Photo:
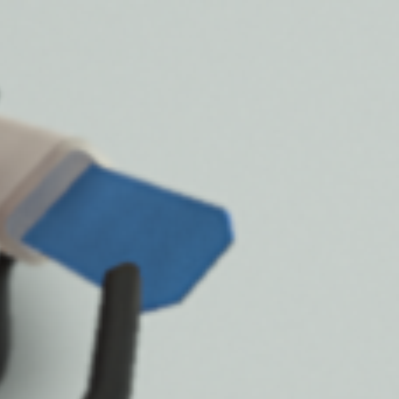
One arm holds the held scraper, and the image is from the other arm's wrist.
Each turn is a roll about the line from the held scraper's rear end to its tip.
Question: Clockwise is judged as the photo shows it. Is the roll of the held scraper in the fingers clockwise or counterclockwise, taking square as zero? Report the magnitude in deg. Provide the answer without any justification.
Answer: Clockwise, 10°
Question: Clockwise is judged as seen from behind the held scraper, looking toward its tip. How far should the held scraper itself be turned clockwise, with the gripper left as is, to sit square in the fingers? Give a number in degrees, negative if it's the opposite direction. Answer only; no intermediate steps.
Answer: 10
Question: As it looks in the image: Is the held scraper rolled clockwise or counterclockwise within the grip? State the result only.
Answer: Clockwise
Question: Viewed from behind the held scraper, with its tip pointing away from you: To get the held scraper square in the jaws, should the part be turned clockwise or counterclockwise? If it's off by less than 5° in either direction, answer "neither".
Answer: Clockwise
